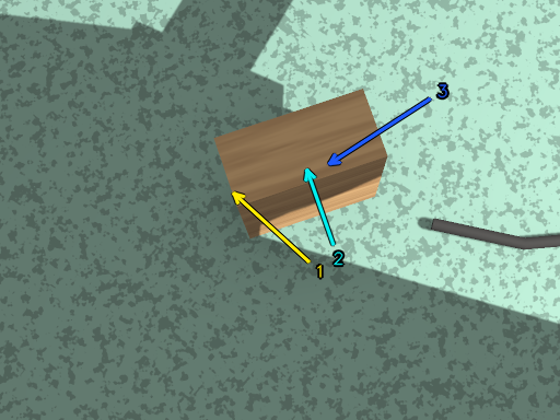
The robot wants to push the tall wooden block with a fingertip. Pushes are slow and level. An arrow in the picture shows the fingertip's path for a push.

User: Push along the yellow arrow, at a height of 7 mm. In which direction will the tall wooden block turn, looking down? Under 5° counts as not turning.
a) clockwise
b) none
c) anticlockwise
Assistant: a
